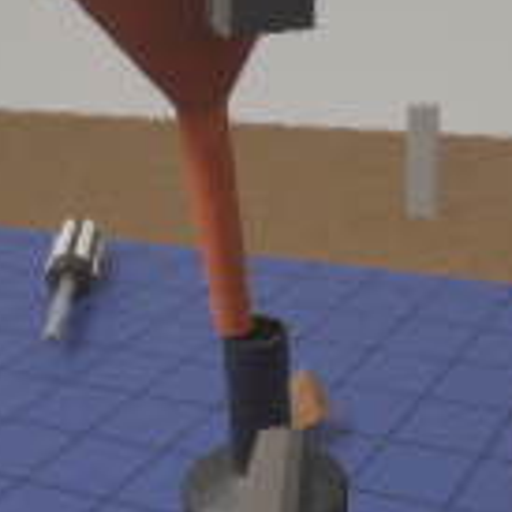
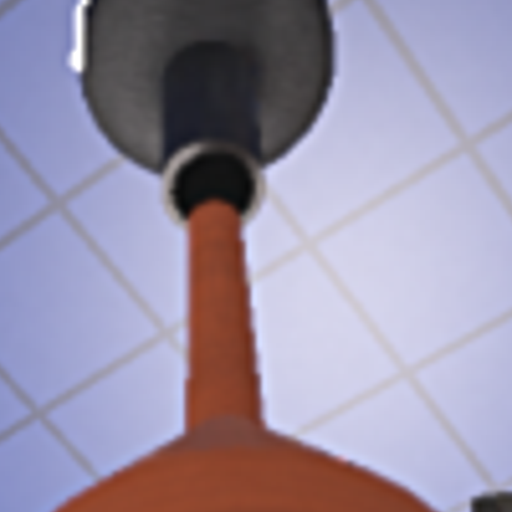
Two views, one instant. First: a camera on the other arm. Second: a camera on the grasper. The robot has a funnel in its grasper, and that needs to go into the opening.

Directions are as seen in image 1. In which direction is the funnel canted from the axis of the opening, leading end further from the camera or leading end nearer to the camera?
Further
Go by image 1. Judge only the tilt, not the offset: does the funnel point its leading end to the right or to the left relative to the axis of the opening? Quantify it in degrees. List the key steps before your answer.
Leading end at (234, 327)
50 mm back along its center line: (197, 79)
If it were straight, that would be at (215, 75)
The difference has a component of 18.4 px to the left
At about 5.72 px/mm, that's 18.4 / 5.72 = 3.2 mm
Its back end leans asin(3.2 / 50) = 4° that way, so its leading end points to the right
Answer: 4° right
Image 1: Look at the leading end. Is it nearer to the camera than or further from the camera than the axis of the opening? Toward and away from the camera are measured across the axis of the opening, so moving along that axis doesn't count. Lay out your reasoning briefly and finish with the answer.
Image 1: leading end at (234, 327), opening at (254, 329)
Image 2: leading end at (214, 227), opening at (213, 190)
Let g be the gap along the axis, d the offset away from image 1's camera, and s the offset to the right in image 1
s ≈ -4.0 mm
In image 1 it looks 0.7 mm out along the axis: 0.88 g + 0.48 d = 0.7
In image 2 it looks 0.0 mm across the axis (right is positive): -0.91 d + 0.42 s = 0.0
Solving: g = 1.8 mm, d = -1.8 mm
Answer: Nearer
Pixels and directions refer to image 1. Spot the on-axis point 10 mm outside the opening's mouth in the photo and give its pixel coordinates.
(251, 285)
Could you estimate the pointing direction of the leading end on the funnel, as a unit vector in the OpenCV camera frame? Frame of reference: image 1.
[0.07, 0.77, 0.64]
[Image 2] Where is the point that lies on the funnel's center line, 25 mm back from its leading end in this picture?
(220, 339)
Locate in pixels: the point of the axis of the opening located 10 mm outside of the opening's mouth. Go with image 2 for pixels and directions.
(214, 226)
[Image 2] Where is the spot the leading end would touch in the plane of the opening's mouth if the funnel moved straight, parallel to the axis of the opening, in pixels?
(214, 221)
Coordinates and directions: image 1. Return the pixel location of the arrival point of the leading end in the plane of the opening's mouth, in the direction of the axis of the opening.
(235, 334)
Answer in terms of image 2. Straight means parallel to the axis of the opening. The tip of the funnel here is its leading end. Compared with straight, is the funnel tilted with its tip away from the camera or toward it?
It's tilted with its tip toward the camera.
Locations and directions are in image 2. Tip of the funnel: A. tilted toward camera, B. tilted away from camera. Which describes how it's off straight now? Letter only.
A
